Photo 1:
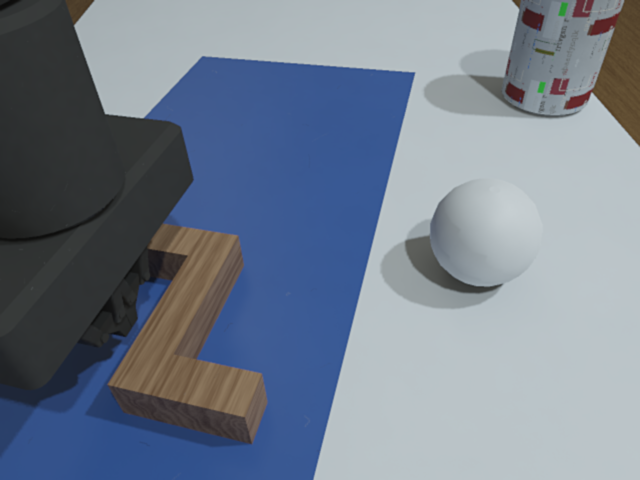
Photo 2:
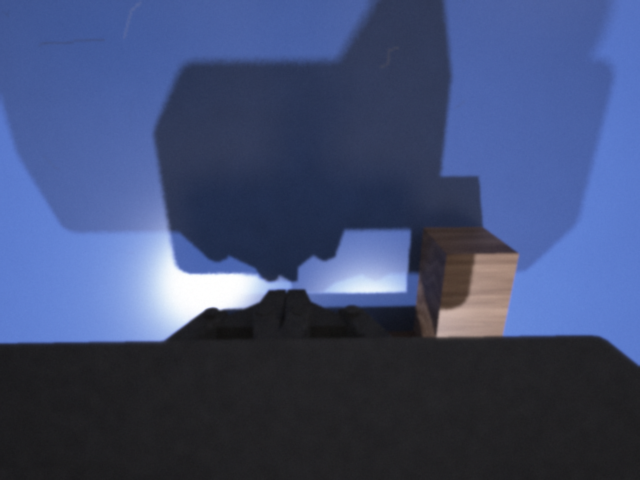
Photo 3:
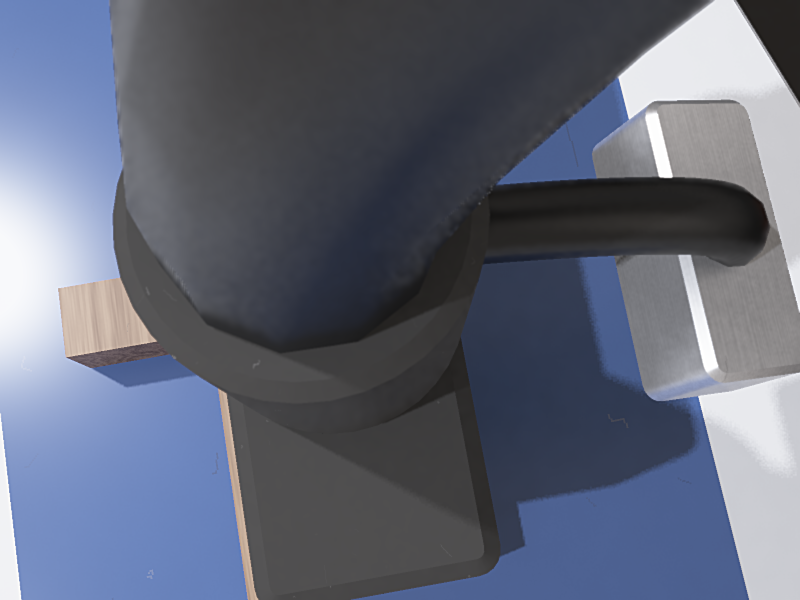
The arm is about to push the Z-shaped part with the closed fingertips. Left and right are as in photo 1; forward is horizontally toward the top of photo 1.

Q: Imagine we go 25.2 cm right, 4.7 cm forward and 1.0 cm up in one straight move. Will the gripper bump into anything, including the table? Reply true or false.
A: true
